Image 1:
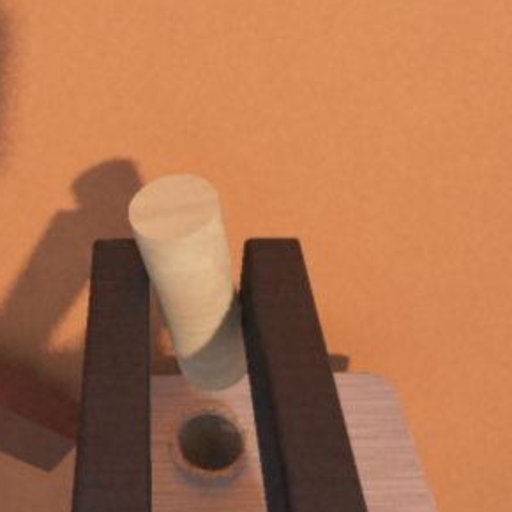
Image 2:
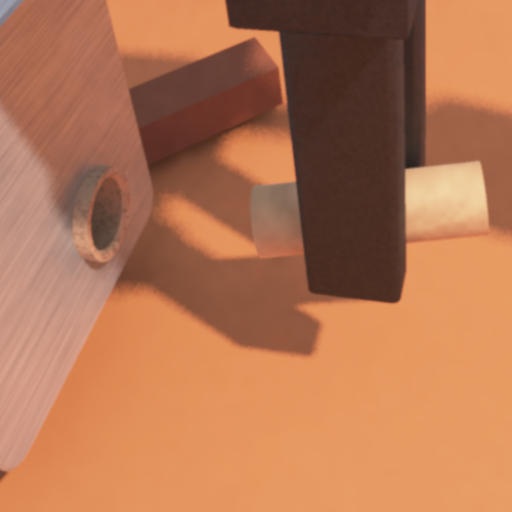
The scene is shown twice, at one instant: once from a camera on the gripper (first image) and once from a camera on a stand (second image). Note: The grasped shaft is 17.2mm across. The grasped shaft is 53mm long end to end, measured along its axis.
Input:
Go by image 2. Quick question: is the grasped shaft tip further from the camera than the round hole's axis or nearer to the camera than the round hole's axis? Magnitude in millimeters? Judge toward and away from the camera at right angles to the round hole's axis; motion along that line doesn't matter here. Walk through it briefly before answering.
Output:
Image 2: tip at (258, 221), round hole at (109, 214)
Image 1: tip at (215, 359), round hole at (210, 439)
Let g be the gap along the axis, d the offset away from image 2's camera, and s the offset downward in image 2
s ≈ -2.2 mm
In image 2 it looks 34.3 mm out along the axis: 0.91 g + 0.41 d = 34.3
In image 1 it looks -0.6 mm across the axis (right is positive): -0.79 d + 0.62 s = -0.6
Solving: g = 38.1 mm, d = -1.0 mm
Answer: Nearer, 1.0 mm
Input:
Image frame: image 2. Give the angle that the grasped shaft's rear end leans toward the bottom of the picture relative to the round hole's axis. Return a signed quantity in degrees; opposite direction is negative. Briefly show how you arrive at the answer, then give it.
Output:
Tip at (258, 221)
50 mm back along its center line: (469, 199)
If it were straight, that would be at (470, 245)
The difference has a component of 46.3 px toward the top of the picture
At about 4.38 px/mm, that's 46.3 / 4.38 = 10.6 mm
Its rear end leans asin(10.6 / 50) = 12° that way, so its tip points toward the bottom of the picture
Answer: -12
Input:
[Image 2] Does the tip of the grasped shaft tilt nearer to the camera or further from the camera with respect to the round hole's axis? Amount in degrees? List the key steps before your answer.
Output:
If it were straight, the grasped shaft would be seen about 74° from end-on
It's seen about 79° from end-on
Its rear end leans 79 - 74 = 5° further from the camera, so its tip points nearer to the camera
Answer: Nearer, 5 degrees
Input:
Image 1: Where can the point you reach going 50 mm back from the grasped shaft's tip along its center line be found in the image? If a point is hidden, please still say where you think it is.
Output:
(176, 217)
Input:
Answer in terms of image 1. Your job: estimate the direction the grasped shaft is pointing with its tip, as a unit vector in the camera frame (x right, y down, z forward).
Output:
[0.21, 0.68, 0.71]
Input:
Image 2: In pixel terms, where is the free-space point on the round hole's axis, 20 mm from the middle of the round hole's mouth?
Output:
(186, 223)
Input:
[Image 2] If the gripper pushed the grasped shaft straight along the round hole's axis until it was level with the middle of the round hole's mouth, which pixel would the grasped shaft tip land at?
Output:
(109, 205)
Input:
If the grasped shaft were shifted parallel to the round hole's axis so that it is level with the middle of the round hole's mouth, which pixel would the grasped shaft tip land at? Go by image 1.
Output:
(207, 446)
